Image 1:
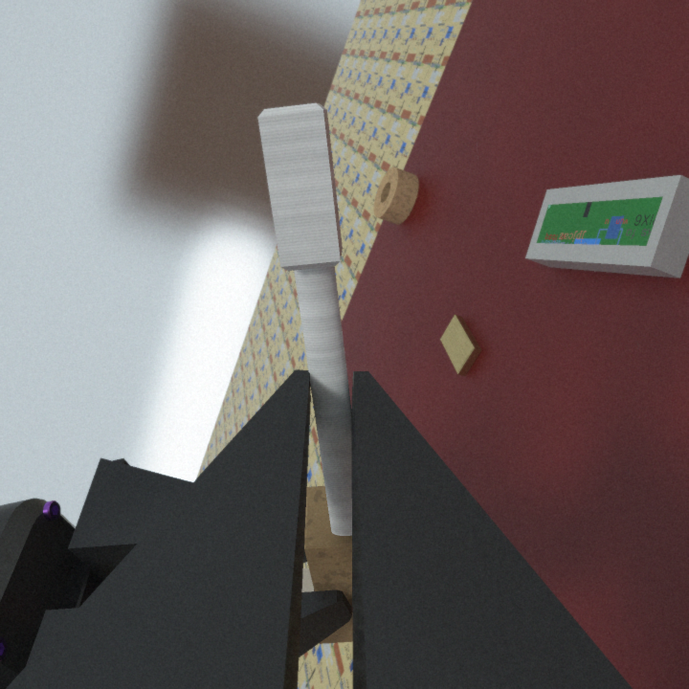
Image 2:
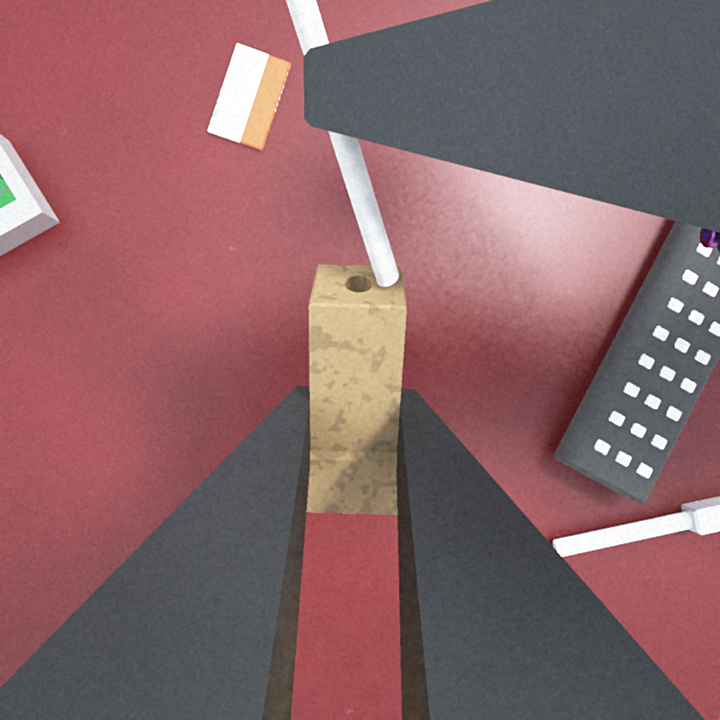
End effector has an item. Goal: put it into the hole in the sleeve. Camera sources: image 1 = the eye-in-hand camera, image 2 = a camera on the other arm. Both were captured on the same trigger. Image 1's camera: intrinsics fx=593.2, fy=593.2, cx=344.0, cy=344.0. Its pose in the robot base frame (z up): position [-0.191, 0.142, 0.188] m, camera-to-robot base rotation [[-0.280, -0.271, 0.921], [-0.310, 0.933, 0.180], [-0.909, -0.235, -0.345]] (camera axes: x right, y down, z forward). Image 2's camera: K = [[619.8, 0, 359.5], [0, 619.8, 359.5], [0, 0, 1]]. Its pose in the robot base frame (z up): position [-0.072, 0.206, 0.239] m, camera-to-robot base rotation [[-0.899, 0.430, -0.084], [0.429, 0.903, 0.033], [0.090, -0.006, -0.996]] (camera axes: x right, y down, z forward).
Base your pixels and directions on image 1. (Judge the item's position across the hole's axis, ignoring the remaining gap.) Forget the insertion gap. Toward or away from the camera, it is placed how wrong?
Too much toward the camera
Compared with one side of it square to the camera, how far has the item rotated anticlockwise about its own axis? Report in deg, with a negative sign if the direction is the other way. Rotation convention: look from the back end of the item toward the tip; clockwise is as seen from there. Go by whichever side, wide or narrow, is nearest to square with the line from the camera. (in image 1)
-6
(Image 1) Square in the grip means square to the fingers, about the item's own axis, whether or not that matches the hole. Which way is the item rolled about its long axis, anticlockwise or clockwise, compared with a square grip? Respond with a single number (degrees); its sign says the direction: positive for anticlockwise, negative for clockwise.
-2
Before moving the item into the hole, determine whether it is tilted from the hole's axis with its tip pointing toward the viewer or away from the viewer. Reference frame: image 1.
toward
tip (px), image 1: (348, 529)
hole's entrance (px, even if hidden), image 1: (348, 512)
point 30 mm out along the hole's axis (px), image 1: (334, 415)
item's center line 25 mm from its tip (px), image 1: (334, 421)
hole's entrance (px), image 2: (358, 283)
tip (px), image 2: (387, 277)
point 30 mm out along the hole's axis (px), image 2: (364, 89)
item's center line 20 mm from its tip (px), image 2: (350, 160)
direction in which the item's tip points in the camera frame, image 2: [0.30, 0.83, 0.46]
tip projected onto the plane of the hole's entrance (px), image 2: (387, 284)
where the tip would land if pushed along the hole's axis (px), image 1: (348, 532)
